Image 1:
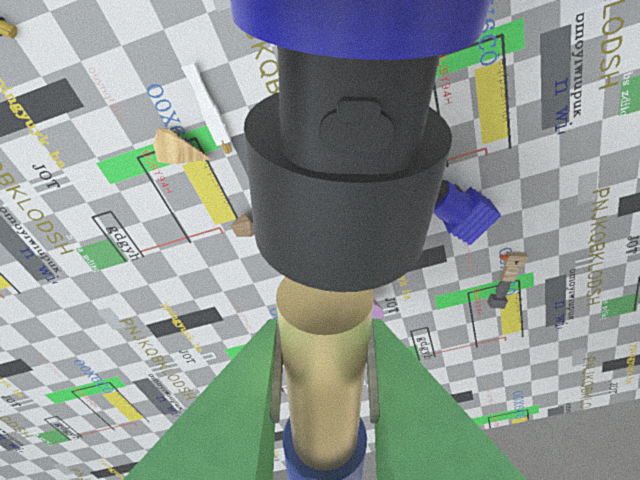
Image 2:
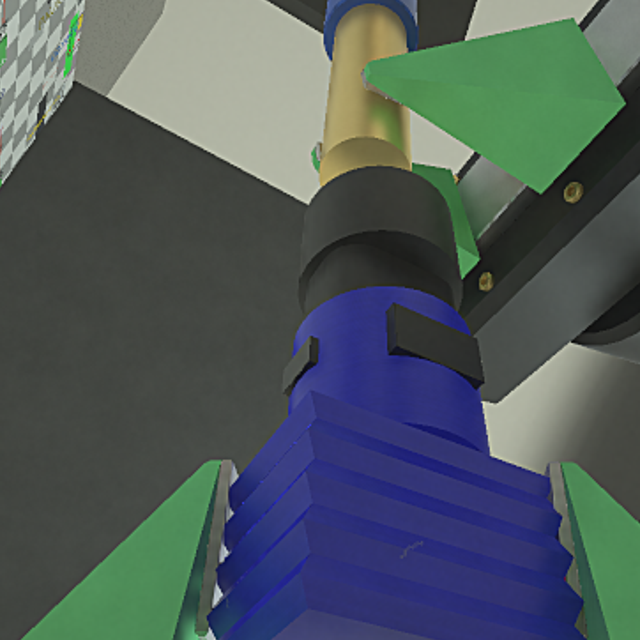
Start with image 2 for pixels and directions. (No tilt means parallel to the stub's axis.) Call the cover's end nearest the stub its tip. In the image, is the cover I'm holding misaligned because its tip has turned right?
No

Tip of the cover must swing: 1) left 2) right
2

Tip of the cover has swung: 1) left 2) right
1

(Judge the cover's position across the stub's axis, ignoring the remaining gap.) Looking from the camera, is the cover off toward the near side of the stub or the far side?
Near side

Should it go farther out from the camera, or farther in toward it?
Farther out from the camera, 1.3 mm.

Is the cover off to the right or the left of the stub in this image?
The right

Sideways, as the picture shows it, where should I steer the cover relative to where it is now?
Further left

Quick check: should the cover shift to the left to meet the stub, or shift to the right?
It should shift to the left.
